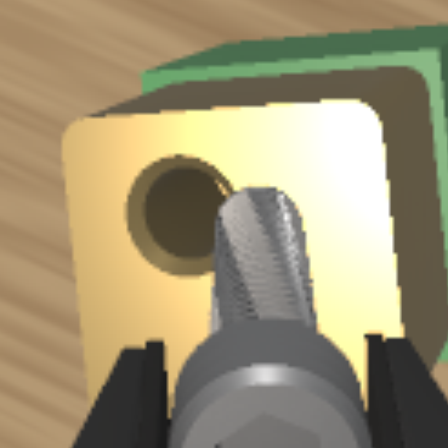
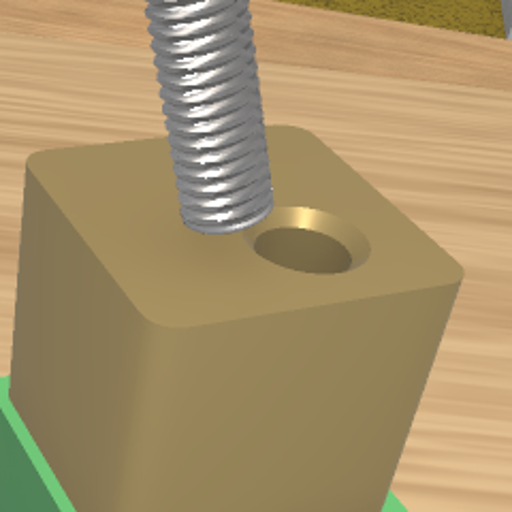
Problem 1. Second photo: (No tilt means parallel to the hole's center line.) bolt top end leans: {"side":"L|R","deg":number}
{"side":"L","deg":18}

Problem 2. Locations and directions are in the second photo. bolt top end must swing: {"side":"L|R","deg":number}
{"side":"R","deg":18}

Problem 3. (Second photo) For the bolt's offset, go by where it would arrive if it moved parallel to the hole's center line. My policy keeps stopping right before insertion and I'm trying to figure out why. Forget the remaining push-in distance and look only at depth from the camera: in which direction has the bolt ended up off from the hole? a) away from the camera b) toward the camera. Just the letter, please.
b

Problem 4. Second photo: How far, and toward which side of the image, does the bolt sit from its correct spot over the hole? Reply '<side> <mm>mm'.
left 10.4mm

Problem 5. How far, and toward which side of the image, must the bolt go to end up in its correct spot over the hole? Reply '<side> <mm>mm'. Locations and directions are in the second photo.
right 10.4mm

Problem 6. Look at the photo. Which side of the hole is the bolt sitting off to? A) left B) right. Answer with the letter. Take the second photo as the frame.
A
